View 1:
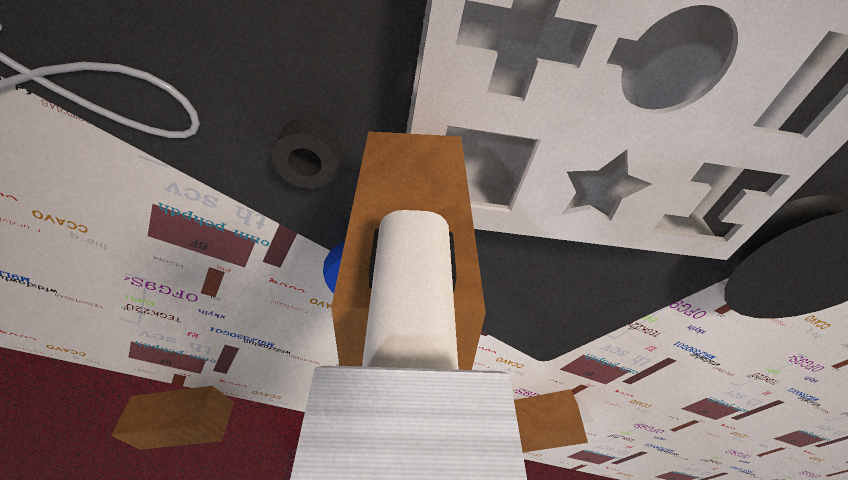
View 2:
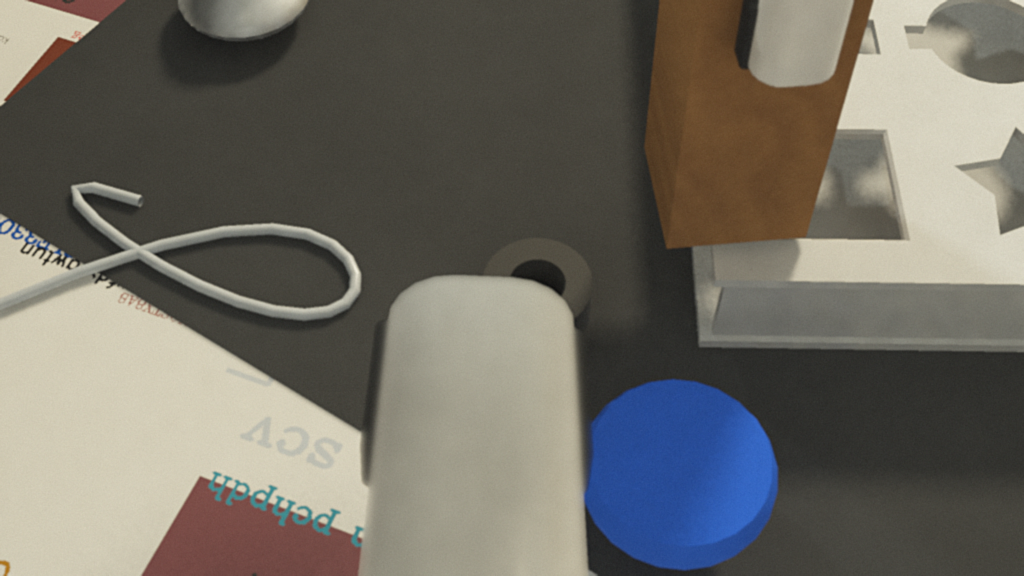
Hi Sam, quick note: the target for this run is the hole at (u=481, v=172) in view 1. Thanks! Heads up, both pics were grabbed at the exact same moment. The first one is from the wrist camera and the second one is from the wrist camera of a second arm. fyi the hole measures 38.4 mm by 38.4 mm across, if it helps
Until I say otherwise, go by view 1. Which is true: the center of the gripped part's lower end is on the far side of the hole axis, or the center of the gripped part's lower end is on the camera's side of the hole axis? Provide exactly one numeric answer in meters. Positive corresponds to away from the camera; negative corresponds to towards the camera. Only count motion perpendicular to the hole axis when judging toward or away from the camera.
-0.0035
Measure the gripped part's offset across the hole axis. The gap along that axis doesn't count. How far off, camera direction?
3.5 mm too close to the camera.
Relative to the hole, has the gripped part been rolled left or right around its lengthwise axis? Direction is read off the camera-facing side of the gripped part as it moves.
Left
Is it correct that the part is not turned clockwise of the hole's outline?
Yes
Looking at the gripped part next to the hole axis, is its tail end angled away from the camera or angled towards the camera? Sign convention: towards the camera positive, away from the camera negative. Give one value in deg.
+3
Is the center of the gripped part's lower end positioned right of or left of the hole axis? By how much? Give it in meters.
Left, 0.0299 m
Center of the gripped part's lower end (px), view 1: [413, 173]
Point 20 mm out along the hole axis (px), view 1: [486, 201]
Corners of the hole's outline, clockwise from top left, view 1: [447, 127], [537, 141], [509, 210], [430, 200]
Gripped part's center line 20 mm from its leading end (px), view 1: [412, 200]
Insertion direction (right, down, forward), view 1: [0.00, -0.71, 0.71]
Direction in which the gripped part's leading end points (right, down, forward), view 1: [0.00, -0.66, 0.75]
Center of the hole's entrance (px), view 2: [826, 182]
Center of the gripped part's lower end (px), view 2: [722, 190]
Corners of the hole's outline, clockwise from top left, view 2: [751, 130], [884, 131], [906, 238], [764, 236]
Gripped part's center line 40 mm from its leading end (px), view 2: [742, 84]
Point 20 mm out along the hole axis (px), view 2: [842, 135]
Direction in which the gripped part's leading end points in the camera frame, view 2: [0.02, 0.60, 0.80]
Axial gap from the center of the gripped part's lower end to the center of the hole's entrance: 0.0014 m
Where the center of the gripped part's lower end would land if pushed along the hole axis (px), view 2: [721, 193]
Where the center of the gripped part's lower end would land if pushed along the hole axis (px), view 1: [413, 171]
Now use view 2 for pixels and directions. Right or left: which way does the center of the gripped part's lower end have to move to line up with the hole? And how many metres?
Right, 0.0269 m
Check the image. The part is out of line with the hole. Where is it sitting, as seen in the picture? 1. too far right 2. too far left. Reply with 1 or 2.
2
